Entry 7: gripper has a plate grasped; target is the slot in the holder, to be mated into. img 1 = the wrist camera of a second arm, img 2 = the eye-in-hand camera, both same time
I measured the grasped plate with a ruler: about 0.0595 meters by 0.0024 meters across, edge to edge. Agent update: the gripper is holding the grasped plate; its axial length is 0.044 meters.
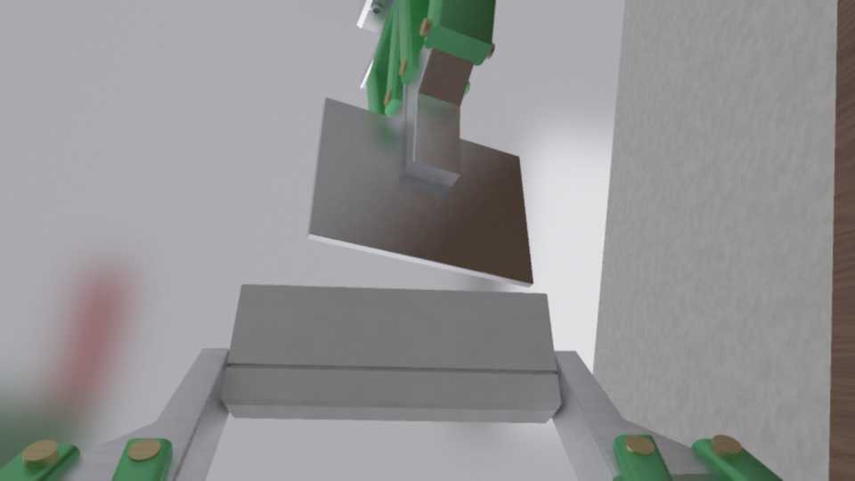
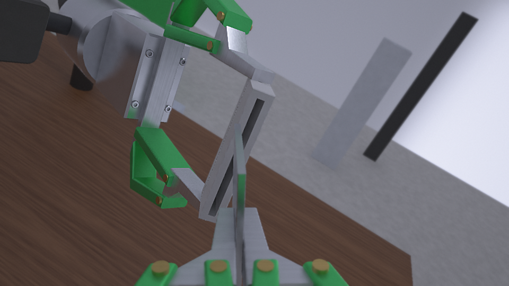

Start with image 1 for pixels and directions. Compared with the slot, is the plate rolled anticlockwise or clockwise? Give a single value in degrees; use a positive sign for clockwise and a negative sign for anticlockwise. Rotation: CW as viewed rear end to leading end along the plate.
-20

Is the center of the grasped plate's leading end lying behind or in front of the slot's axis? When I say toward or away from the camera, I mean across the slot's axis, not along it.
behind

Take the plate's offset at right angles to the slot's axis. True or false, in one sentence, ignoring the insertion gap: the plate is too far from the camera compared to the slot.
True, it is too far from the camera.
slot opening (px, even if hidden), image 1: x=396, y=298
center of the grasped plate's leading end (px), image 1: x=427, y=262
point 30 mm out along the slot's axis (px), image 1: x=398, y=194
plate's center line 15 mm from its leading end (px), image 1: x=427, y=213
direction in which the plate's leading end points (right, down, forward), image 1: [0.00, 0.84, -0.55]
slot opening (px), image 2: x=234, y=161
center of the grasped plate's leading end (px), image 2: x=235, y=189
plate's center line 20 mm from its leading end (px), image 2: x=236, y=216
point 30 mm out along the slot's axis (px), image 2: x=236, y=195
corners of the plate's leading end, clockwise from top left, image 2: x=234, y=123, x=240, y=123, x=236, y=246, x=231, y=246
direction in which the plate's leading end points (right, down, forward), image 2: [-0.07, -0.37, 0.92]
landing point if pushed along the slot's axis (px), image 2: x=234, y=177
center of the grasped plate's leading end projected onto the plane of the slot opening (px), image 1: x=427, y=305
